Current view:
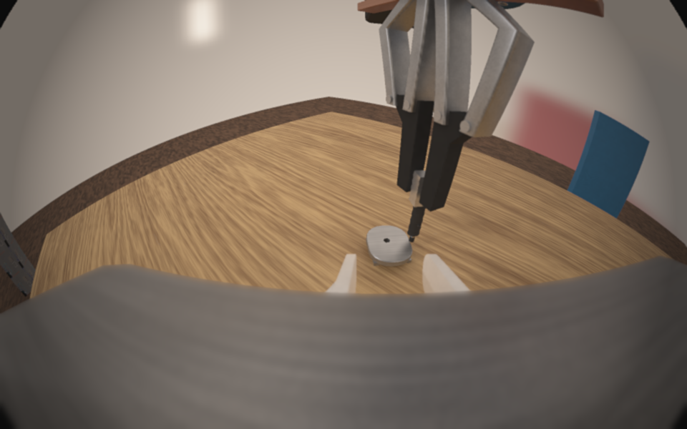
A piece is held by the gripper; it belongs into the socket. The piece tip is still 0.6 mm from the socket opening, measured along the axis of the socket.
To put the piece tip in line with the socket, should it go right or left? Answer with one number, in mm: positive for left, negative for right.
+15
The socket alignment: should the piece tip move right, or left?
Left
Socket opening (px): (386, 240)
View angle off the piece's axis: 49.6 degrees
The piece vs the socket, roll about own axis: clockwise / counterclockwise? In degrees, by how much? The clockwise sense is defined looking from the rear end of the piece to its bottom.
Hard to tell from this view: probably between 40.0 degrees clockwise and 16.0 degrees counterclockwise. A closer look or another angle would help.
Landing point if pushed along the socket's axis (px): (411, 241)
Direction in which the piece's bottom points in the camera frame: [-0.01, 0.81, 0.59]
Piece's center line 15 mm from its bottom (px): (416, 221)
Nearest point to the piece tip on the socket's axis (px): (386, 239)
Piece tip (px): (411, 240)
